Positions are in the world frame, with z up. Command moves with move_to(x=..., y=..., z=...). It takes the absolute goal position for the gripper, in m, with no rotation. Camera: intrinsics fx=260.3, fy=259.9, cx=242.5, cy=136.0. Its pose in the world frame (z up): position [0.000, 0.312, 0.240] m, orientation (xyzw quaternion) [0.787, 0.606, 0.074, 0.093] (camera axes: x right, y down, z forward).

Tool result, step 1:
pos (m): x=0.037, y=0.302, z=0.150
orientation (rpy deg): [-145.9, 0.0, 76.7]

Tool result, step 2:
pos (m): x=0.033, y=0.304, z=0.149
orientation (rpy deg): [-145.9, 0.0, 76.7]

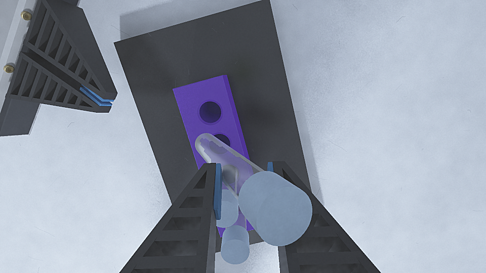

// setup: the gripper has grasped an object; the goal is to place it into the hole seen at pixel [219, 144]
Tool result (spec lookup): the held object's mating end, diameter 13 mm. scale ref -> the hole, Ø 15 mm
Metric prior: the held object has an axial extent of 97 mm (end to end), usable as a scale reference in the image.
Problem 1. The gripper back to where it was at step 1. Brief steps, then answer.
Now at x=0.033, y=0.304, z=0.149
Move by x=0.004, y=-0.002, z=0.001
x: 0.033 + 0.004 = 0.037
y: 0.304 - 0.002 = 0.302
z: 0.149 + 0.001 = 0.150
Answer: move_to(x=0.037, y=0.302, z=0.150)
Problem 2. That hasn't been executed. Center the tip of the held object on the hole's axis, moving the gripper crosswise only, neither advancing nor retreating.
move_to(x=0.042, y=0.308, z=0.149)
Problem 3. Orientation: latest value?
[-145.9, 0.0, 76.7]
